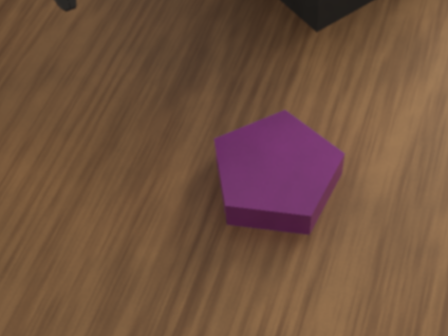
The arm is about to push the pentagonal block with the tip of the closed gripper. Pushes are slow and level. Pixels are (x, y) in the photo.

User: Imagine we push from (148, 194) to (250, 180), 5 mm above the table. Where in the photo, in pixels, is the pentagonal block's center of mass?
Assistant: (275, 173)

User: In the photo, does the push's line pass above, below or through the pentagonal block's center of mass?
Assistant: Through it

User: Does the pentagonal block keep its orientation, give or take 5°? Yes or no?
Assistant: Yes
